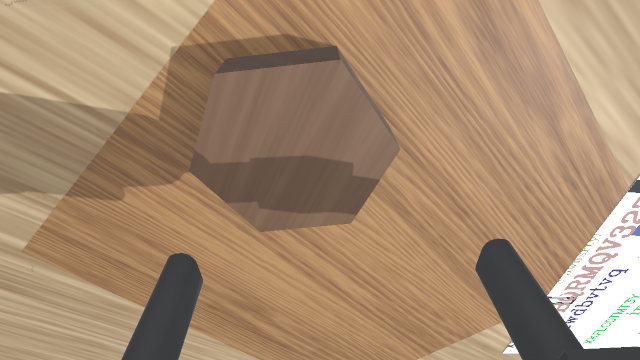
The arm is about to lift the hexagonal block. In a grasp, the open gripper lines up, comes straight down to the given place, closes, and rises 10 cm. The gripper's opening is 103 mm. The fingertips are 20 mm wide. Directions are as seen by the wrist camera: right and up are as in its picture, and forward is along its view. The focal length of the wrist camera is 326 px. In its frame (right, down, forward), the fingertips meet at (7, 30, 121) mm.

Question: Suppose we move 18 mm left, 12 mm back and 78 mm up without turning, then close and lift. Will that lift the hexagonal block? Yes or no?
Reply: No

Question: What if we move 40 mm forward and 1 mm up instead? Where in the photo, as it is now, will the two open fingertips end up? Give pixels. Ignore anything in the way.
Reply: (230, 243) and (437, 233)

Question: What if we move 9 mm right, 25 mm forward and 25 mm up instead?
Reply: (242, 198) and (470, 187)
